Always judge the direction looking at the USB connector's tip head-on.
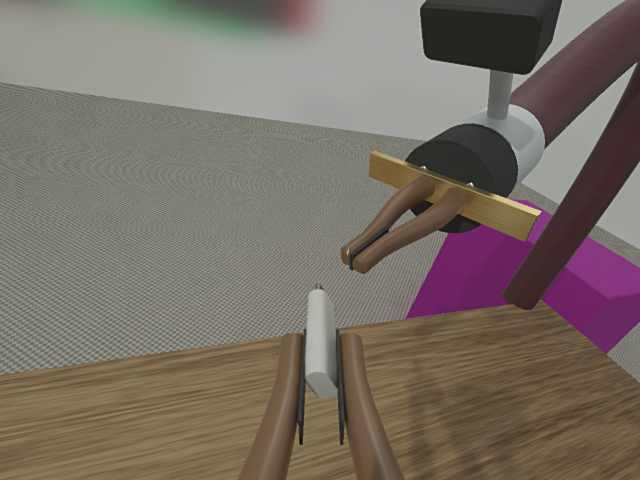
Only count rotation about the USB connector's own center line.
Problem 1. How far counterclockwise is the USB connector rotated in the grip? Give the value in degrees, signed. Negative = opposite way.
-26

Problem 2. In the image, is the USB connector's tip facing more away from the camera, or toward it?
Away
